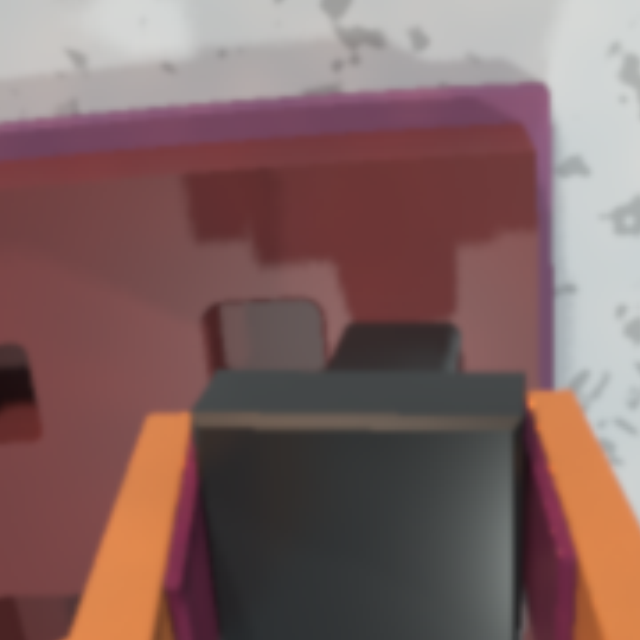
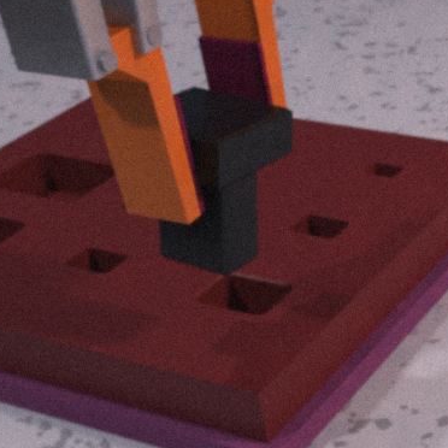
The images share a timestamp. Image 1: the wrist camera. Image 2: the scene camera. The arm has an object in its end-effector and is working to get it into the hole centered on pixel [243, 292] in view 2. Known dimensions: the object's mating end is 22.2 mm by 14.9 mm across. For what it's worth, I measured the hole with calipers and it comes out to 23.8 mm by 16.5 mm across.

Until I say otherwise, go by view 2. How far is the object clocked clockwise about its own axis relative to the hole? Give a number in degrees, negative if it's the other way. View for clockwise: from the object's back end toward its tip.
0.8
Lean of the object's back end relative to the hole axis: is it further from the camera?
yes
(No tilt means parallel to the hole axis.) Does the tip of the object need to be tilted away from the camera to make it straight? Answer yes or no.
yes
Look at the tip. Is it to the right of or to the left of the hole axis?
left
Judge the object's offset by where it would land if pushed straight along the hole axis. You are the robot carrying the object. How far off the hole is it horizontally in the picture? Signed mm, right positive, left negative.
-7.3 mm
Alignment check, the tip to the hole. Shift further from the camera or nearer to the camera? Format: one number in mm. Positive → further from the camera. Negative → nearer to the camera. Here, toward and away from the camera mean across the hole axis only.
19.4
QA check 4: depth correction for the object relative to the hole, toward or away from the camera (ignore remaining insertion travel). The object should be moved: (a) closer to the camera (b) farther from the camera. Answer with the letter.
b
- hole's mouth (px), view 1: (269, 379)
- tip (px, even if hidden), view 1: (405, 402)
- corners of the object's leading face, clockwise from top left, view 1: (348, 325), (456, 325), (459, 476), (356, 475)
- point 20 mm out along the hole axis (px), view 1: (259, 445)
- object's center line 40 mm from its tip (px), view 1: (360, 565)
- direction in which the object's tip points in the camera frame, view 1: [0.12, -0.36, 0.93]
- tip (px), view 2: (209, 257)
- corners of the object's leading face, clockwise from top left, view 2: (161, 257), (193, 239), (256, 257), (226, 276)
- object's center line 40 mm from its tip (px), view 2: (205, 112)
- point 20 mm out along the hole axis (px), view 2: (232, 231)
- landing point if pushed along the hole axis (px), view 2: (224, 332)
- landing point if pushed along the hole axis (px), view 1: (399, 327)
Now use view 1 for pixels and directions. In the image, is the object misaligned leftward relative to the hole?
No
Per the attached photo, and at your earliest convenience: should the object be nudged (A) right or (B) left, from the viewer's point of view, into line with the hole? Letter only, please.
B
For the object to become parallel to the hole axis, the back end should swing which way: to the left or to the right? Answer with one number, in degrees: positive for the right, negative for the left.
8.2
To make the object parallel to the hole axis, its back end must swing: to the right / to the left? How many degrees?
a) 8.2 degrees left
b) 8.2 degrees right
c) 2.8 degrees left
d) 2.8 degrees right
b
